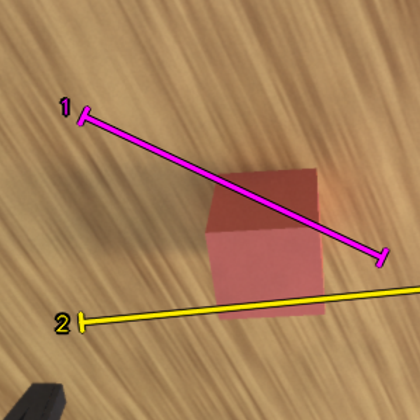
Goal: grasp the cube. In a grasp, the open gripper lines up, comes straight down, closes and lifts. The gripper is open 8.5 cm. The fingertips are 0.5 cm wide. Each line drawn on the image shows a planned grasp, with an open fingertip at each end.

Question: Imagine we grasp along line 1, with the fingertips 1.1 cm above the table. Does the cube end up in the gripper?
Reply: No.
